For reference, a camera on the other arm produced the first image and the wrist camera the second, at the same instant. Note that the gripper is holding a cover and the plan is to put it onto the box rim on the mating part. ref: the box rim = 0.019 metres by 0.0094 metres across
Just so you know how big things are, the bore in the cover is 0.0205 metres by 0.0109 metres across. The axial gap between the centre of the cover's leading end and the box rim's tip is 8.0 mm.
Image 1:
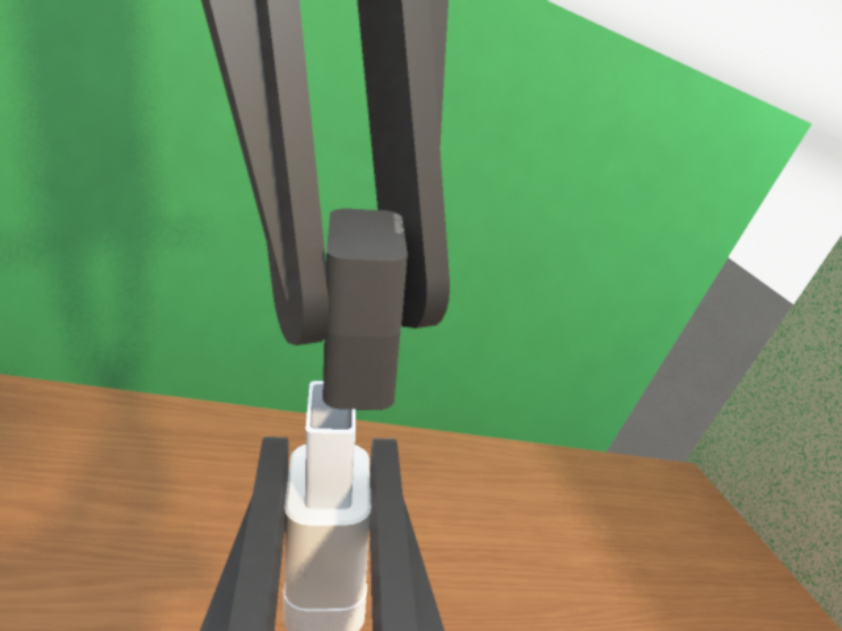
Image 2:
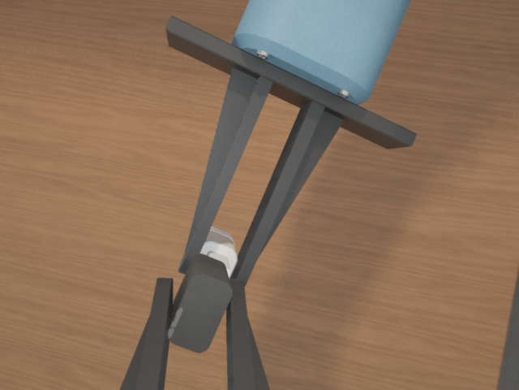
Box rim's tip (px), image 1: (331,405)
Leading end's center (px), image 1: (358,375)
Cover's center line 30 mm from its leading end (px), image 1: (366,233)
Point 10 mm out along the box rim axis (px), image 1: (333,362)
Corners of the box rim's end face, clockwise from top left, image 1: (310,380), (354,381), (355,433), (305,432)
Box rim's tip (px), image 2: (210,288)
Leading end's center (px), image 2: (199,286)
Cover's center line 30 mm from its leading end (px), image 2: (200,313)
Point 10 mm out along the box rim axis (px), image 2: (210,297)
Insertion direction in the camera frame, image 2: [-0.11, -0.12, 0.99]
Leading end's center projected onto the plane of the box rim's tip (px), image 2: (200,279)
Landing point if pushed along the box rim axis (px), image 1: (356,410)

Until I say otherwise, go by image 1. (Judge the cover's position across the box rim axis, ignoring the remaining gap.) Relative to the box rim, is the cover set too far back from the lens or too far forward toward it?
Too far forward toward the lens, 2 mm.

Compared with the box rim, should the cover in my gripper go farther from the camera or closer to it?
It should go farther from the camera.

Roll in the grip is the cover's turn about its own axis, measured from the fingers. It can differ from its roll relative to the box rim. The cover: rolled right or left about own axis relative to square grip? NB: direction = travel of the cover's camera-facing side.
Left

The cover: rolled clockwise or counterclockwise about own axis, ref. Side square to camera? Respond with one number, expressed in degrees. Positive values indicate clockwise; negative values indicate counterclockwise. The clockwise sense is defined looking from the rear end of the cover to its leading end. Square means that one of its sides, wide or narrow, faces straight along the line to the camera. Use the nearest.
-2

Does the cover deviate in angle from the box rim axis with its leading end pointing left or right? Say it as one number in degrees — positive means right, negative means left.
0

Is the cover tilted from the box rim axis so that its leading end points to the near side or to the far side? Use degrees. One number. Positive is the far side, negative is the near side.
3

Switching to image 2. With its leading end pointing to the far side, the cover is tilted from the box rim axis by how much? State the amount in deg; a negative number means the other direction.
3

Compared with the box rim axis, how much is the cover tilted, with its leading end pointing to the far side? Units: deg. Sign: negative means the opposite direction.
3
